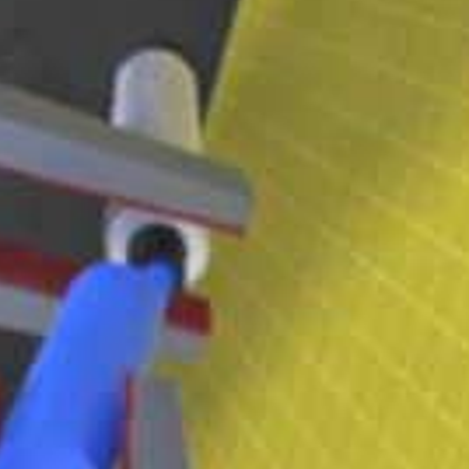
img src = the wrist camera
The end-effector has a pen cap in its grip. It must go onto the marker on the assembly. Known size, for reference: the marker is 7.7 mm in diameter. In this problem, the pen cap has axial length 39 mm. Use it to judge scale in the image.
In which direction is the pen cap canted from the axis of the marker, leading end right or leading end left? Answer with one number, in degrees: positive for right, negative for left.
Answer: 9

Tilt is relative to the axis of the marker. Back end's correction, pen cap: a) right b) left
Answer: a

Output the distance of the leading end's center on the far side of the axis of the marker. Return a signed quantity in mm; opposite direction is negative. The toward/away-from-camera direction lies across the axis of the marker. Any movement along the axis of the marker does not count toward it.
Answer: 0.7

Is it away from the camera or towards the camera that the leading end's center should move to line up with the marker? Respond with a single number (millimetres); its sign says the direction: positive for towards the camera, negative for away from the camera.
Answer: 0.7
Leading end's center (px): (116, 306)
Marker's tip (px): (157, 298)
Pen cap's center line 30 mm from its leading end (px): (62, 441)
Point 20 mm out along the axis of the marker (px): (158, 384)
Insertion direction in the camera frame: [-0.02, -0.28, 0.96]
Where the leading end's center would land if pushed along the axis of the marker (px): (116, 303)
